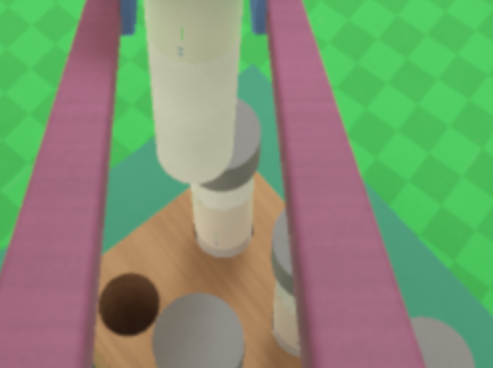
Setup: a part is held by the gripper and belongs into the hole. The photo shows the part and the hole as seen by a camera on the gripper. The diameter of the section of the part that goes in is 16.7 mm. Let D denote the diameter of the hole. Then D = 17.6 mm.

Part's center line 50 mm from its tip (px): (193, 41)
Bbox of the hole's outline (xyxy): [98, 272, 160, 336]
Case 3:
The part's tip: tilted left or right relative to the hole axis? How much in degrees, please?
Left, 1 degree
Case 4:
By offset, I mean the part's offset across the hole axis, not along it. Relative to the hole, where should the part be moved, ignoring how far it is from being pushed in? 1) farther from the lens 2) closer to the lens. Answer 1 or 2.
2
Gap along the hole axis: 88 mm
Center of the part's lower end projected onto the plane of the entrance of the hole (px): (205, 279)
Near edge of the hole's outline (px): (134, 336)
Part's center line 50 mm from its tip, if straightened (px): (185, 31)
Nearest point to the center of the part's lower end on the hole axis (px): (94, 178)
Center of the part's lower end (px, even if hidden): (194, 148)
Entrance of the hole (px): (129, 304)
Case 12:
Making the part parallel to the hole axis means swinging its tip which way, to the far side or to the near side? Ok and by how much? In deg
Near side, 3 degrees
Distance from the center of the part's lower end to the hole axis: 23 mm
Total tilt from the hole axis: 3 degrees
